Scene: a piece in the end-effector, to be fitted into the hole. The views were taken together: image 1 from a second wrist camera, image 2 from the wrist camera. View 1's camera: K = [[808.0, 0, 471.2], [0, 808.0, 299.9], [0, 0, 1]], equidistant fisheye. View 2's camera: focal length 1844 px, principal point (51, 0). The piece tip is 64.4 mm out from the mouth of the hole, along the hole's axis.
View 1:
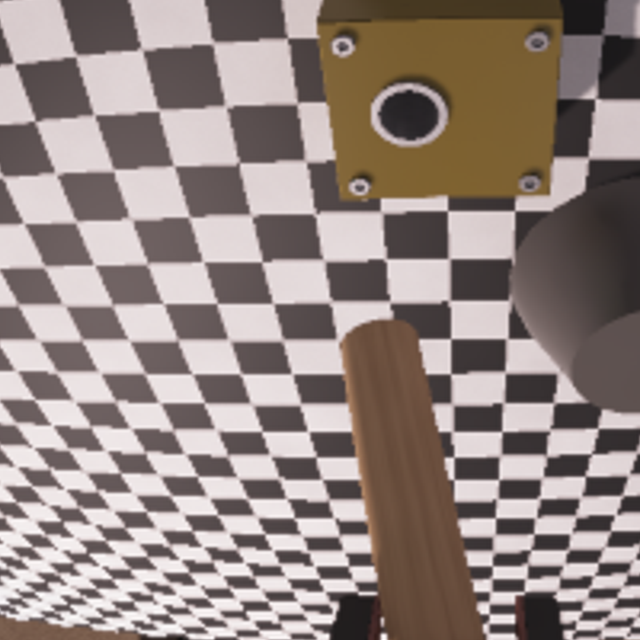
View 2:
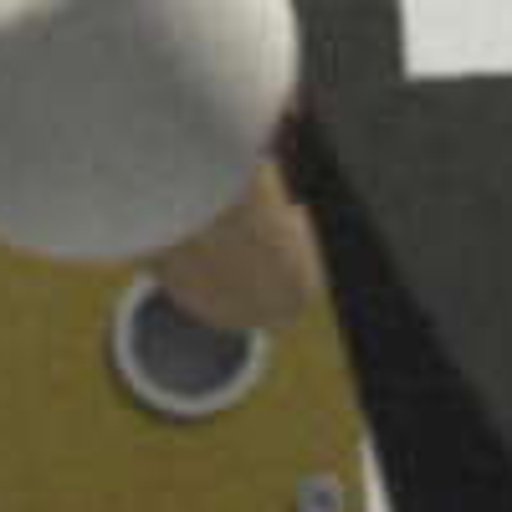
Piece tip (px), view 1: (379, 343)
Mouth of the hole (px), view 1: (408, 115)
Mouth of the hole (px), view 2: (190, 335)
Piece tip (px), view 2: (246, 249)
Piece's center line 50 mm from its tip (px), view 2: (121, 93)
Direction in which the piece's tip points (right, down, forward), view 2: [0.24, 0.30, 0.93]
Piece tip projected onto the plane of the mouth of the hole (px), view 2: (214, 315)
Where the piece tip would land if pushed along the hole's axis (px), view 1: (396, 123)

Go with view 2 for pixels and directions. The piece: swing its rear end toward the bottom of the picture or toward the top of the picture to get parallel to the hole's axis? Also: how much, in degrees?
Down, 3°

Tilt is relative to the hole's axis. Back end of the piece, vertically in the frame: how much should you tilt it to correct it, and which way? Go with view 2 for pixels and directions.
3°, down

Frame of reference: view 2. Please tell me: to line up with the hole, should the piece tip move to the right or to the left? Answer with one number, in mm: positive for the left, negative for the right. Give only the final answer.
2.8

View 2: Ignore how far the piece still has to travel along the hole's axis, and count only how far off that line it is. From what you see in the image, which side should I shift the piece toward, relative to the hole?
The left

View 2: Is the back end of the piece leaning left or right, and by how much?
Left, 11°

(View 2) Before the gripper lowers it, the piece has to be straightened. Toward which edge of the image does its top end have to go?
Right

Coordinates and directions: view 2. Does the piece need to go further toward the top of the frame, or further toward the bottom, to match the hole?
Further toward the bottom

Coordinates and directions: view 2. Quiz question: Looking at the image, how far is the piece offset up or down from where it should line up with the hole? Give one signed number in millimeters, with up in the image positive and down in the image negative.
+2.2 mm

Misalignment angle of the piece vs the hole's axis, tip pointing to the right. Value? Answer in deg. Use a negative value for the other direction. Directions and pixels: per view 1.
-11

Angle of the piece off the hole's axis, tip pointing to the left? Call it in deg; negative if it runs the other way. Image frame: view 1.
11
